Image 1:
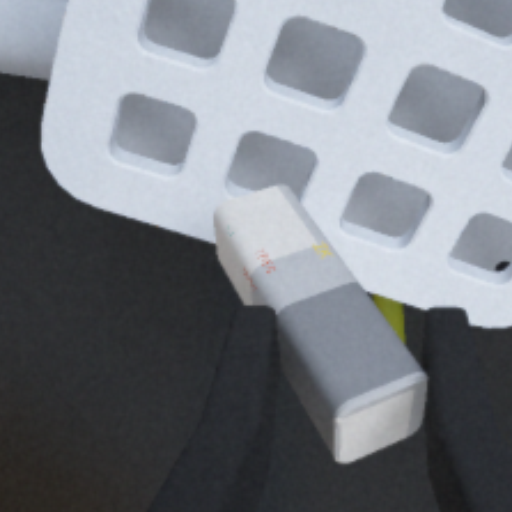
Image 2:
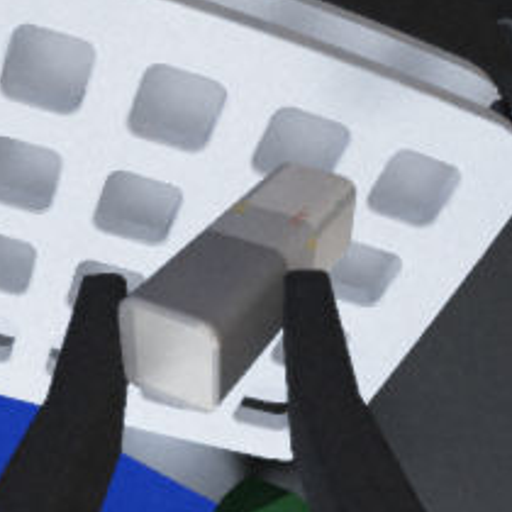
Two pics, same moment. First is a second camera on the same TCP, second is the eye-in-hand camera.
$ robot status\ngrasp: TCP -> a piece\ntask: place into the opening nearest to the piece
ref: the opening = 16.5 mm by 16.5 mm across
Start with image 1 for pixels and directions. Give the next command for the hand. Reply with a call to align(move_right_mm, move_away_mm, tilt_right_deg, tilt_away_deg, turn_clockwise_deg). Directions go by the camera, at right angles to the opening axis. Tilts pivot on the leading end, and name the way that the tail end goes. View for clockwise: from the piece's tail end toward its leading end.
align(1.2, -0.4, -30, -2, 22)
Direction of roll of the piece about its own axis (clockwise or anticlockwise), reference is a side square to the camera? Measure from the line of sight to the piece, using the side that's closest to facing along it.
Clockwise
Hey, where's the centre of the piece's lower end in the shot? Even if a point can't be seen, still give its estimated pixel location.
x=253, y=223
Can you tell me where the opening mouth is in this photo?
x=269, y=174
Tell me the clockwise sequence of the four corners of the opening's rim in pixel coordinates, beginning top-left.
x=243, y=129, x=320, y=154, x=293, y=218, x=220, y=194
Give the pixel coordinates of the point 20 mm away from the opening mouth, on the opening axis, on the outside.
x=259, y=227
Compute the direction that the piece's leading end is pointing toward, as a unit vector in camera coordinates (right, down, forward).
[-0.49, -0.69, 0.53]
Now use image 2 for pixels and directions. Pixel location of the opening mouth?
x=301, y=149
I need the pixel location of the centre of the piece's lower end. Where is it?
x=314, y=206
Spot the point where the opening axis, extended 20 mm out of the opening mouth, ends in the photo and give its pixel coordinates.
x=308, y=211
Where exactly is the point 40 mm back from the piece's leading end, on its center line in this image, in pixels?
x=201, y=322
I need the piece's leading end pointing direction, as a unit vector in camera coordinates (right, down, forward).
[0.47, -0.52, 0.72]
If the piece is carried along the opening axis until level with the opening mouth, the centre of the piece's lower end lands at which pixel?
x=307, y=149
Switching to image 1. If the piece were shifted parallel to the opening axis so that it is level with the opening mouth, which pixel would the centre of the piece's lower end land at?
x=263, y=175
